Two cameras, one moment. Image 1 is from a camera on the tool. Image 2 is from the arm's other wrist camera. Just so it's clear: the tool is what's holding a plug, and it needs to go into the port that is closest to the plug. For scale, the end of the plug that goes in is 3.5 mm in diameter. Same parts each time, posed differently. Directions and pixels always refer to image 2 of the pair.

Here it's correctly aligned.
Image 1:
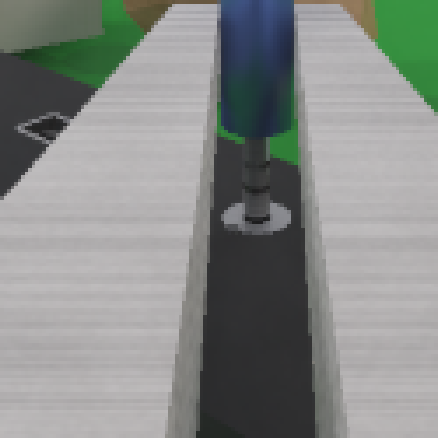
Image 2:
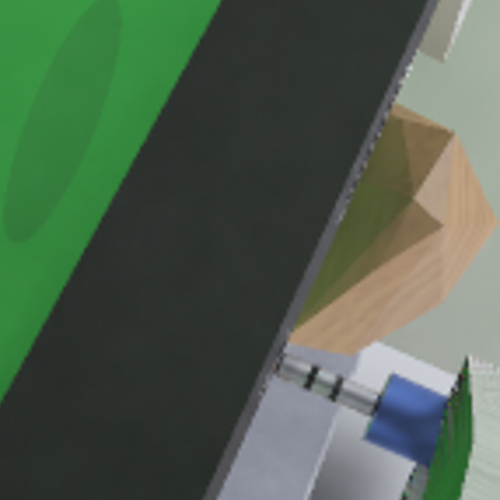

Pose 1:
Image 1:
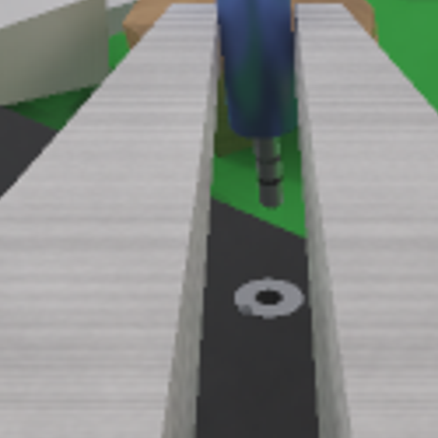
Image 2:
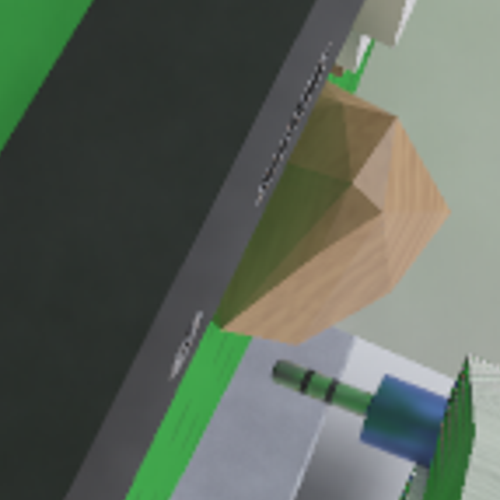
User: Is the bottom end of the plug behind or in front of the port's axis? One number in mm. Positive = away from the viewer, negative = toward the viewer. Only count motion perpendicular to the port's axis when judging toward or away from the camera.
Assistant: 7
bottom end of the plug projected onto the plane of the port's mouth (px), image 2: (195, 335)
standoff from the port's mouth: 11 mm

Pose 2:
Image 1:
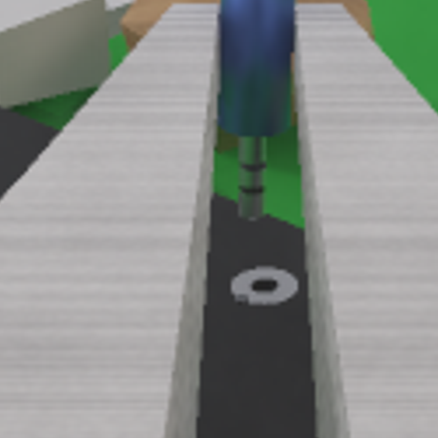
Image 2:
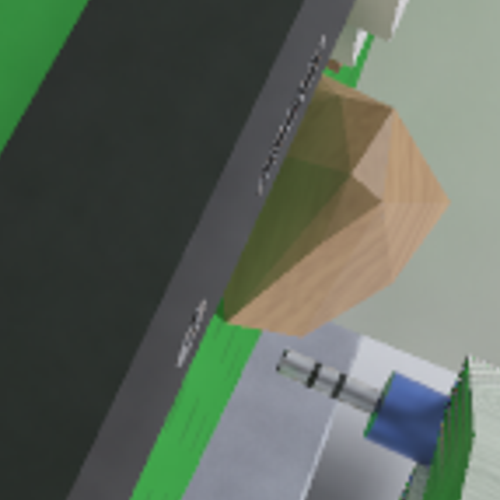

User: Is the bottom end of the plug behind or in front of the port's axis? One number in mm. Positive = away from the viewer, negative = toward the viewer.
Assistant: -2
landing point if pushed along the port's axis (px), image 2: (193, 324)
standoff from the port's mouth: 12 mm

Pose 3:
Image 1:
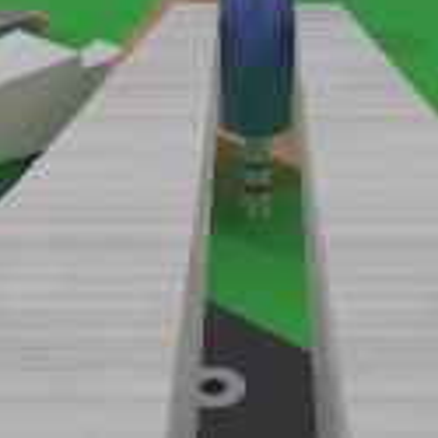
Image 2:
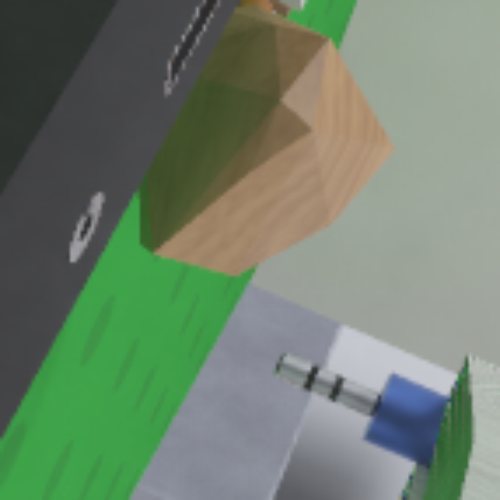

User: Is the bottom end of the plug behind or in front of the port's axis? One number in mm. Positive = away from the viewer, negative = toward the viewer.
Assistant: 2
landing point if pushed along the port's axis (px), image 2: (69, 273)
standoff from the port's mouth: 28 mm

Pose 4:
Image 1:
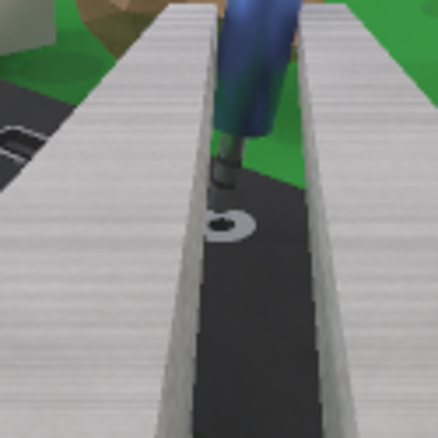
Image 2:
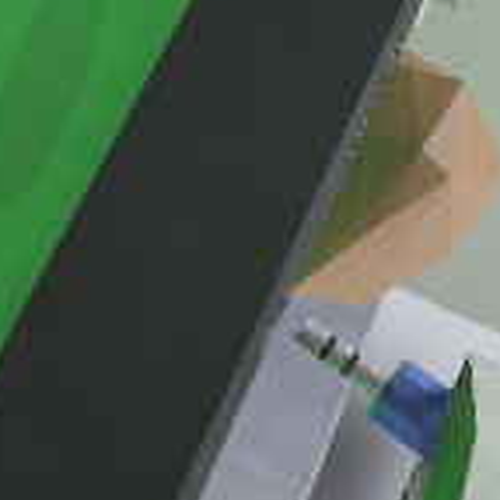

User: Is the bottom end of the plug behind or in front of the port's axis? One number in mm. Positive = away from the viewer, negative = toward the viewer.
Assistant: -1
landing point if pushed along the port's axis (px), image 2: (276, 317)
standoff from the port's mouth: 3 mm

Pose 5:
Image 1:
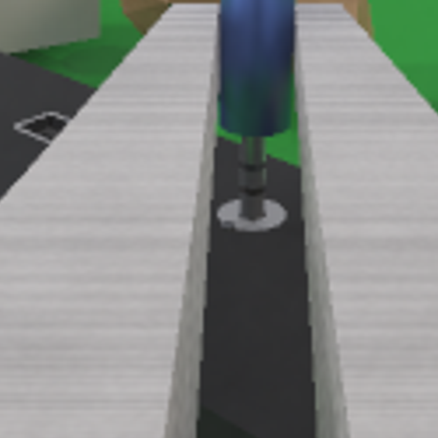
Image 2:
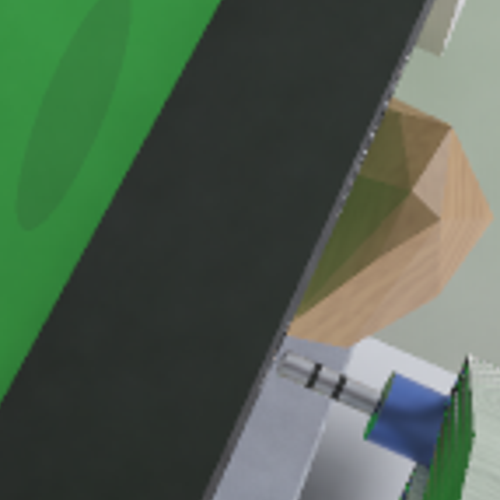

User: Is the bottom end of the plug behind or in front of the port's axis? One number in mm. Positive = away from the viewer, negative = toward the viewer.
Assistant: -3
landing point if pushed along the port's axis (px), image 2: (272, 358)
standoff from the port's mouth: 1 mm
